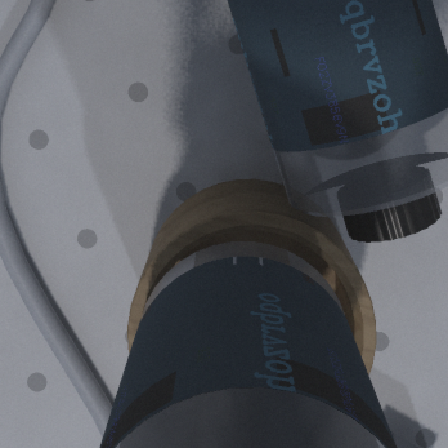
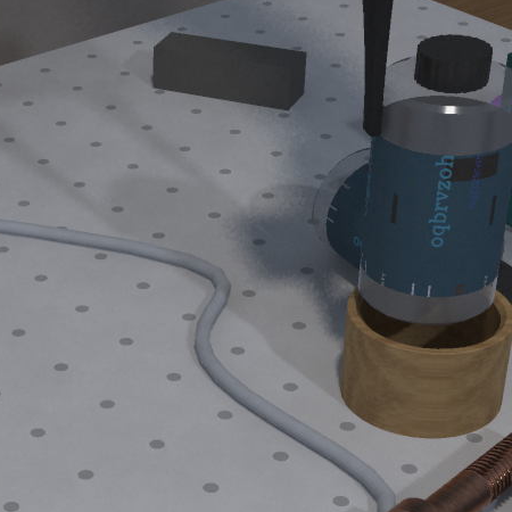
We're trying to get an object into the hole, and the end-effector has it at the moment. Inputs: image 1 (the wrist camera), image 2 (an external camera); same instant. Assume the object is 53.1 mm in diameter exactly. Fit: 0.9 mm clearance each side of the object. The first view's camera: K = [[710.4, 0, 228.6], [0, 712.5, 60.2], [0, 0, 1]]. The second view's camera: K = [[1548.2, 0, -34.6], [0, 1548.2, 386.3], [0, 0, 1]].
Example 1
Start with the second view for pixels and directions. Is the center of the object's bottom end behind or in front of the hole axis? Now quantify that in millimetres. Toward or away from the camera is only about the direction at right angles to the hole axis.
0.5 mm behind
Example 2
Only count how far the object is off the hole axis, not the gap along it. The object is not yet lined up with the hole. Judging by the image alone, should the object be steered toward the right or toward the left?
Toward the right
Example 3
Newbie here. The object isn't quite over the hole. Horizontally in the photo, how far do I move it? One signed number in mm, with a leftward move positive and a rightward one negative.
-2.8 mm
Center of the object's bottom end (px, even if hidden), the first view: (243, 342)
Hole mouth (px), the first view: (251, 336)
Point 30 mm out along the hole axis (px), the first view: (255, 395)
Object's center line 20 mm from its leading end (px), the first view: (244, 382)
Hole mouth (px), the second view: (430, 309)
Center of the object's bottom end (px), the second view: (425, 292)
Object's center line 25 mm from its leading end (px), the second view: (431, 238)
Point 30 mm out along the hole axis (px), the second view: (438, 244)
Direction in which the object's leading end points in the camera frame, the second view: [0.06, 0.83, 0.56]
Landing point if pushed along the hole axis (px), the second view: (423, 308)
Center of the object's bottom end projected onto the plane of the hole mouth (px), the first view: (242, 330)
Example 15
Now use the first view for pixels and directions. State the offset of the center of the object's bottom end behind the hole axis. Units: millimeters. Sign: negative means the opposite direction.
-1.6
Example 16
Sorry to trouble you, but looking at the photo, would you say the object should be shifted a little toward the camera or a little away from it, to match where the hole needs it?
away
